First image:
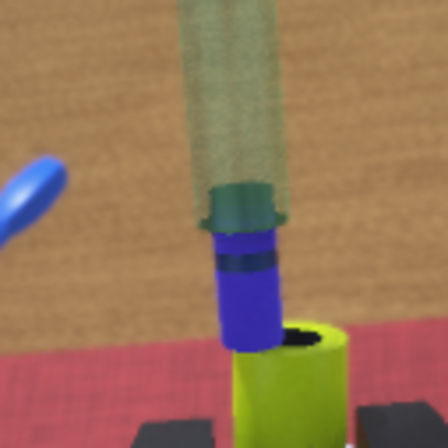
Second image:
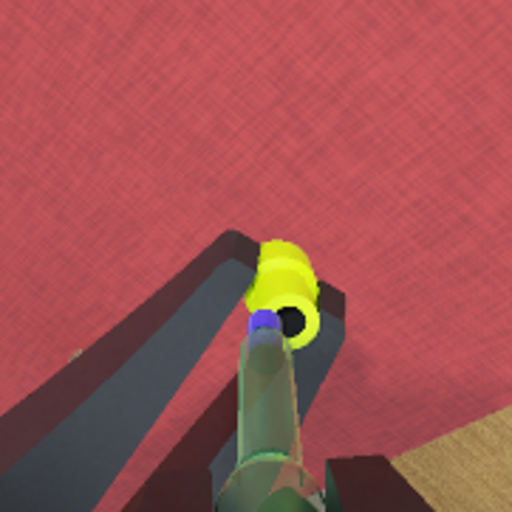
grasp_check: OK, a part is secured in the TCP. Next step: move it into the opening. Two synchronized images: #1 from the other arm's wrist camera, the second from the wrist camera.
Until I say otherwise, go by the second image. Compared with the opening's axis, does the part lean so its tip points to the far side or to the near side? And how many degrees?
far side, 1°

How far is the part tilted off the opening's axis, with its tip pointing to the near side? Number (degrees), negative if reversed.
-1
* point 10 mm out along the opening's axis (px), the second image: (294, 347)
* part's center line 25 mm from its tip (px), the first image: (231, 66)

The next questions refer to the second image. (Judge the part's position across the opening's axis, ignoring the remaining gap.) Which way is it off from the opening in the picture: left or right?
Left
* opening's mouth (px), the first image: (289, 338)

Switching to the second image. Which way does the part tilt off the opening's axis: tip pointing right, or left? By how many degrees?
right, 4°

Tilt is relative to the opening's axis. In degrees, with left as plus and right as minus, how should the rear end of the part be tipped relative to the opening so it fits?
-4°
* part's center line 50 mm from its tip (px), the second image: (270, 484)
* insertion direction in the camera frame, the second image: [-0.09, -0.36, 0.93]
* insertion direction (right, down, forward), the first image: [0.01, 0.98, 0.18]
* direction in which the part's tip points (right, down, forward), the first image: [0.07, 0.98, 0.21]
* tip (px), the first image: (252, 342)
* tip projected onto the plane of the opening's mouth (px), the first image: (252, 345)
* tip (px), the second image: (264, 323)

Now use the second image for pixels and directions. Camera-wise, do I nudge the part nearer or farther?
farther

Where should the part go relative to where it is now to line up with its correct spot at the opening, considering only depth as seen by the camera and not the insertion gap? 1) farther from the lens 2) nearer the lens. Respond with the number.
1
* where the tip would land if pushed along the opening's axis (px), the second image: (264, 322)
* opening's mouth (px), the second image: (288, 322)

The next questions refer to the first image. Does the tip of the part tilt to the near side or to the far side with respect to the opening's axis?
far side

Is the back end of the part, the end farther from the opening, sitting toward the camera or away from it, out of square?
Toward the camera
